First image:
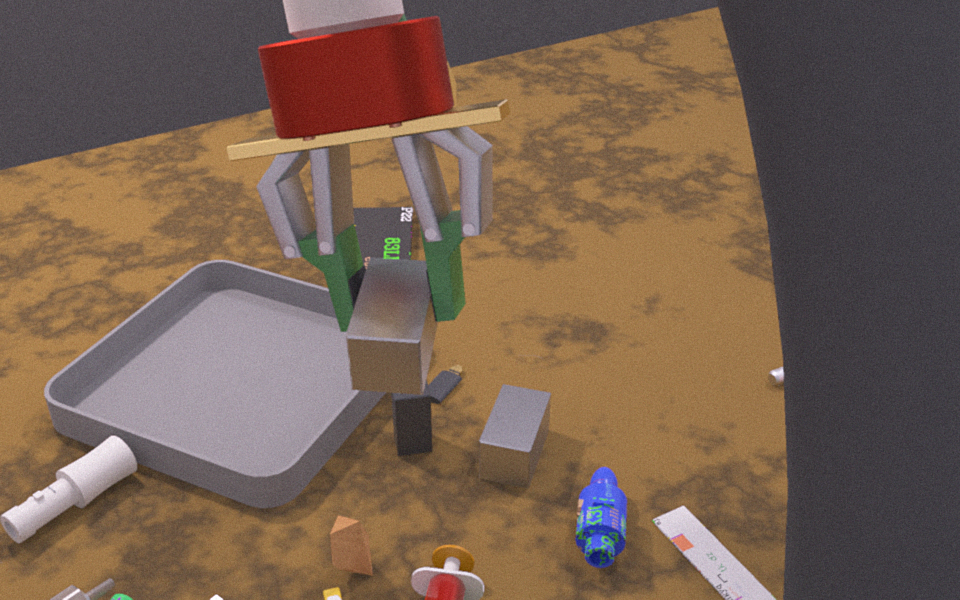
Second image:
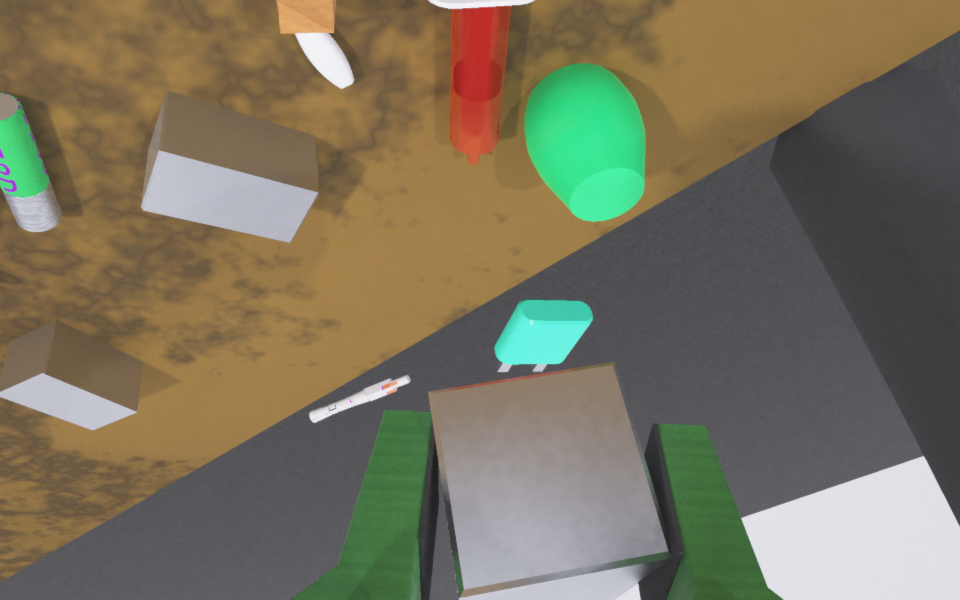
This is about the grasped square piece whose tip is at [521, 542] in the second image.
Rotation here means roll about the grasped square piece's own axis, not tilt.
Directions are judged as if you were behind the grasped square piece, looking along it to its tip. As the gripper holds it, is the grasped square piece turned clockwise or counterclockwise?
Counterclockwise
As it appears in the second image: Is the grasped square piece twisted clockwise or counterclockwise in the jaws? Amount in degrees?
Counterclockwise, 13 degrees
